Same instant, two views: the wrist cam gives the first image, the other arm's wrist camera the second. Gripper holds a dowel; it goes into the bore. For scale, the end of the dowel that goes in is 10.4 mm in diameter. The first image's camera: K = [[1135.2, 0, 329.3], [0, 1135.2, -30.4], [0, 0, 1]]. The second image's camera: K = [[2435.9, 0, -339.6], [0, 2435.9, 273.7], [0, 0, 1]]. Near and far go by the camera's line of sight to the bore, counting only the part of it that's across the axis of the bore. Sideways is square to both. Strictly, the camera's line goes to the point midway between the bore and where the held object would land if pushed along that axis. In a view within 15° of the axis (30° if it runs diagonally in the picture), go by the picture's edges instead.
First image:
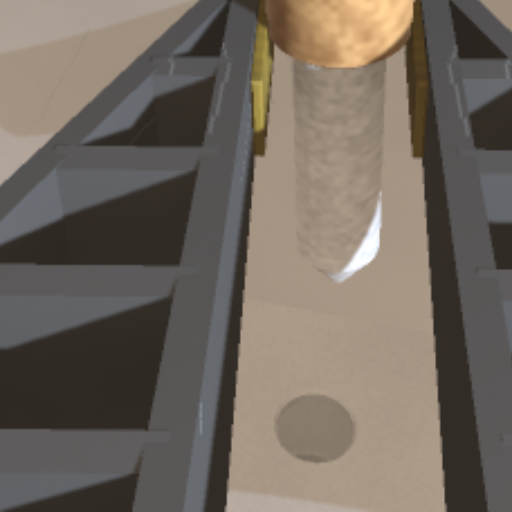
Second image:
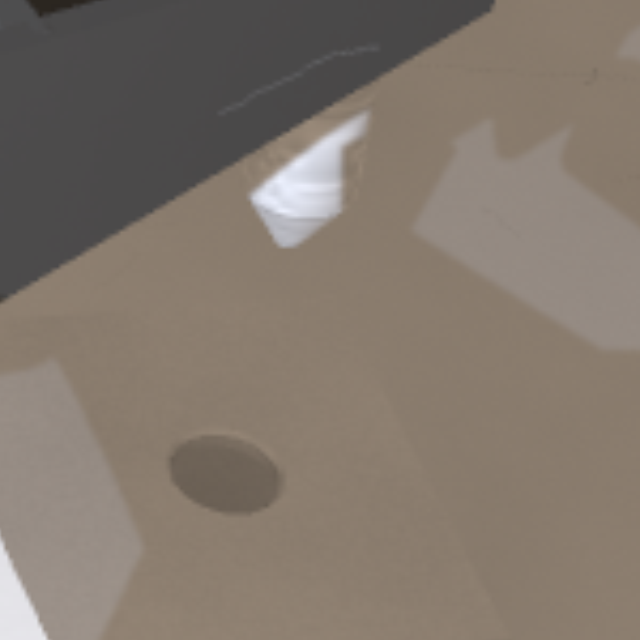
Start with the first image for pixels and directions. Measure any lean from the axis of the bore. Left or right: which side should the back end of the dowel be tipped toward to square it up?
Right
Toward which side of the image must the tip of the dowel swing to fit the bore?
Left
